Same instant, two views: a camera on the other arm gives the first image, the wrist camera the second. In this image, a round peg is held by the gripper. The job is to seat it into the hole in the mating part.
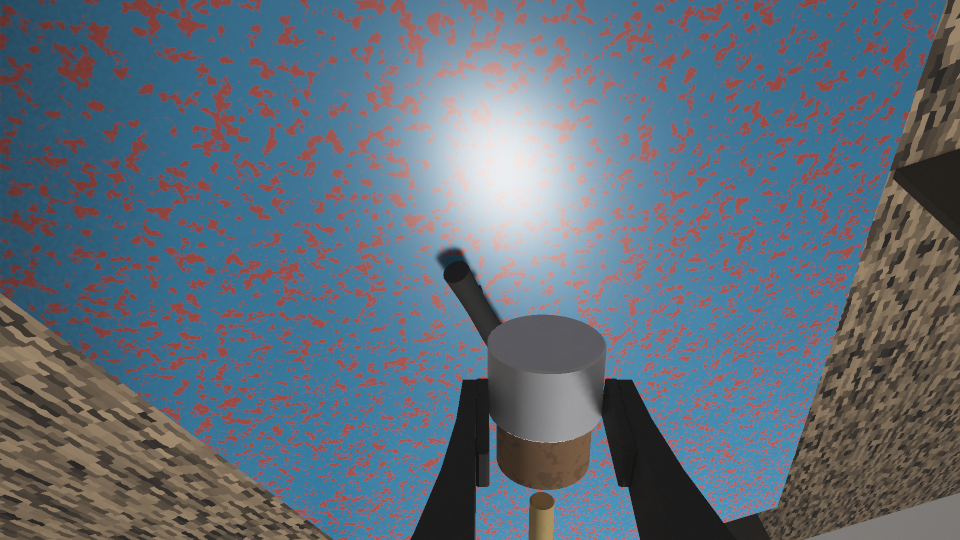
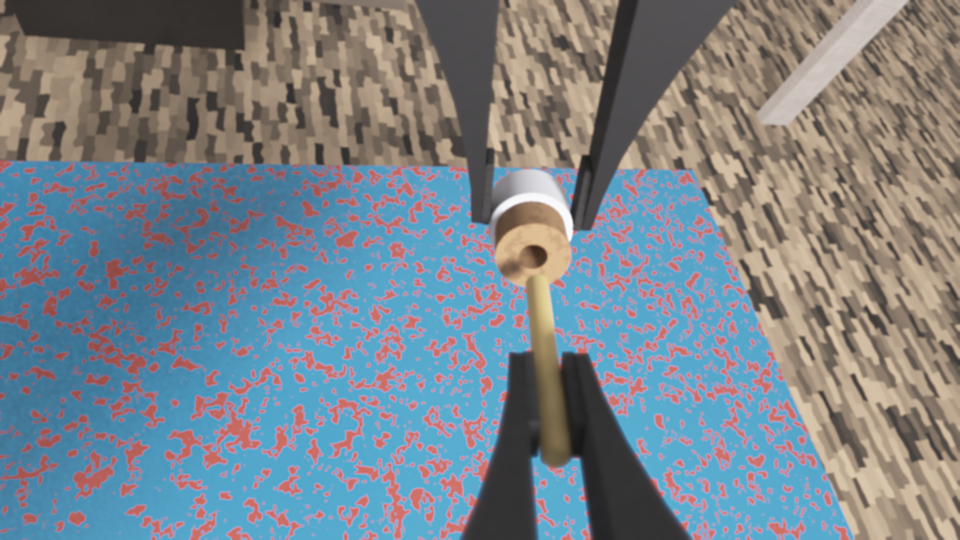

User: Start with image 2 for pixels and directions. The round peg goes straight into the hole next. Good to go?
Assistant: Yes. It's lined up and straight, so slide it straight in.
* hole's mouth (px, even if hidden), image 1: [542, 457]
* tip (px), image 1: [542, 499]
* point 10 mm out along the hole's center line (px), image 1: [541, 500]
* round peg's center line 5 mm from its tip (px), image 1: [541, 519]
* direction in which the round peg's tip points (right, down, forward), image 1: [-0.01, -0.92, -0.38]
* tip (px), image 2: [536, 282]
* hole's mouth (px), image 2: [533, 256]
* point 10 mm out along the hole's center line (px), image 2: [536, 283]
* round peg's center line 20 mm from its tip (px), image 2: [543, 347]
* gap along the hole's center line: 10 mm
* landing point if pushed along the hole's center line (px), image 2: [533, 256]
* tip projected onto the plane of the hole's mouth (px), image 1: [543, 457]
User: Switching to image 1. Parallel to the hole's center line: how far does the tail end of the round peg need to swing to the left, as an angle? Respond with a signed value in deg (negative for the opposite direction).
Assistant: 0
